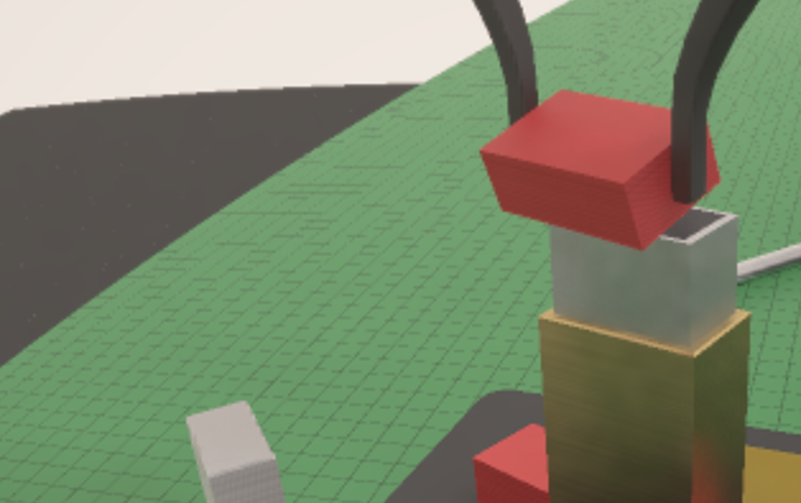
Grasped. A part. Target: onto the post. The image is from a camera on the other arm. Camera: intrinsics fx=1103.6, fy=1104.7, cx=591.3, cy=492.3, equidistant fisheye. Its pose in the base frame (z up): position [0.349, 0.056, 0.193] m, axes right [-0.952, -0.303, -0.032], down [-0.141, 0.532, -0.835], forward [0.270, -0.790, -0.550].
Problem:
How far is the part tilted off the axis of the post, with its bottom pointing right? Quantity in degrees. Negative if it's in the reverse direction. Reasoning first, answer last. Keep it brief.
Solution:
Bottom at (608, 196)
10 mm back along its center line: (597, 158)
If it were straight, that would be at (607, 152)
The difference has a component of 10.3 px left
At about 4.71 px/mm, that's 10.3 / 4.71 = 2.2 mm
Its top leans asin(2.2 / 10) = 13° that way, so its bottom points right
Answer: 13
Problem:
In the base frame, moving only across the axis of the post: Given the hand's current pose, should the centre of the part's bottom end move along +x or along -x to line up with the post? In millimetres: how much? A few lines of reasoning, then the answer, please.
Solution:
Move right ≈ 7.6 mm, along [-0.96, -0.28, 0.00]
Move to the far side ≈ 10.4 mm, along [0.28, -0.96, 0.00]
x: 7.6 × -0.96 + 10.4 × 0.28 = -4.4 mm
Answer: 4.4 mm -x
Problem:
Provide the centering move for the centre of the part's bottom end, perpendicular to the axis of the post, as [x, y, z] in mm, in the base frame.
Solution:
[-4.4, -12.1, 0.0]
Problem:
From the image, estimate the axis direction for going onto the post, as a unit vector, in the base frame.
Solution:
[0.00, 0.00, -1.00]
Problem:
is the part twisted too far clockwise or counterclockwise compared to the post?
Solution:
clockwise
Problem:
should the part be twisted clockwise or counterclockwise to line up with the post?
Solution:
counterclockwise
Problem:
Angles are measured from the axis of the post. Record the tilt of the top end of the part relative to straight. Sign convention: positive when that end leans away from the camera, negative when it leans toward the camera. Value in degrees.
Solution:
-14°
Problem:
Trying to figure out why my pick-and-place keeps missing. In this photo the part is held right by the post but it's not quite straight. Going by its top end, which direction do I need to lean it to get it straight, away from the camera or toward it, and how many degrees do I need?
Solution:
Away from the camera, 14°
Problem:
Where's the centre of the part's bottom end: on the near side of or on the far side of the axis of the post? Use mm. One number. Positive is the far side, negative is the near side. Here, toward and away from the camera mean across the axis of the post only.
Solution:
-10.4
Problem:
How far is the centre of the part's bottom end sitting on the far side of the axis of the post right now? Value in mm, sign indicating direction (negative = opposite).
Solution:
-10.4
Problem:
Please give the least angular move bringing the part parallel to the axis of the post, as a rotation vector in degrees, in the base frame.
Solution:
[17, -8, 0]
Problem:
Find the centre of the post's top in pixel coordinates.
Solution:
(643, 215)
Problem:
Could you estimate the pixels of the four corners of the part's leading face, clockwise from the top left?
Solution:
(502, 212), (579, 149), (721, 182), (643, 252)
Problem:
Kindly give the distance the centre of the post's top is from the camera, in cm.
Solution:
25.4 cm
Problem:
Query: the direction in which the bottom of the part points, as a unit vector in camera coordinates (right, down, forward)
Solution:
[0.25, 0.66, 0.71]
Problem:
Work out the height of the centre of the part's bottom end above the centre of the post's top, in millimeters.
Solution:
8.0
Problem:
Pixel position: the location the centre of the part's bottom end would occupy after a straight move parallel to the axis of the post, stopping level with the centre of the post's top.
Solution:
(609, 230)
